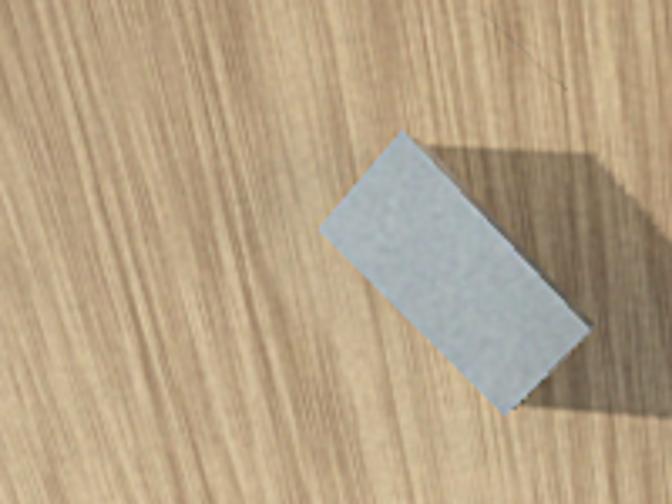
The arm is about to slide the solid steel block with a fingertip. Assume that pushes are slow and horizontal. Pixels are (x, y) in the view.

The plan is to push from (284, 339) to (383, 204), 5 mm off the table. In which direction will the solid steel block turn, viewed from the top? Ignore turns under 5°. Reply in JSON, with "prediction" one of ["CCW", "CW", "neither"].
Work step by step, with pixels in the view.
In the view, it goes mostly up.
The center of mass is at (466, 281).
The push's line passes left of the center of mass.
Pushing up, left of the center of mass, turns it clockwise.
Answer: {"prediction": "CW"}
